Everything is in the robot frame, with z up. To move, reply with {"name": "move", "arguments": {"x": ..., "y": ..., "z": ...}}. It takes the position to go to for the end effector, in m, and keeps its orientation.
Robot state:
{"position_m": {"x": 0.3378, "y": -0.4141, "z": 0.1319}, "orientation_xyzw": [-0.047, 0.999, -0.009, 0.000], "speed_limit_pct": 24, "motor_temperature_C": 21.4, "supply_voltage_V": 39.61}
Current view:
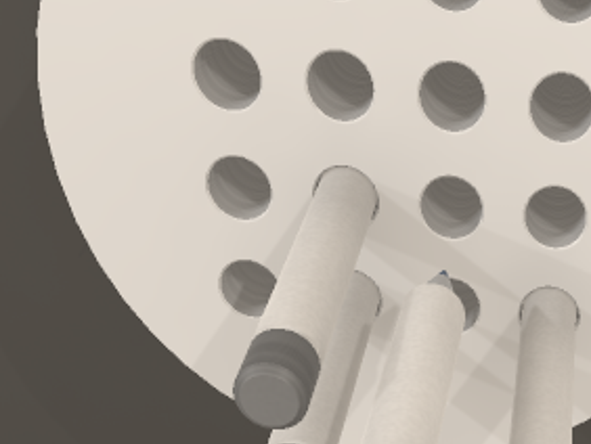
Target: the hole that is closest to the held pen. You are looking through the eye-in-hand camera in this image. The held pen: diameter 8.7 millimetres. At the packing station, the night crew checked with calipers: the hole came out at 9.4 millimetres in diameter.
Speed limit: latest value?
24%
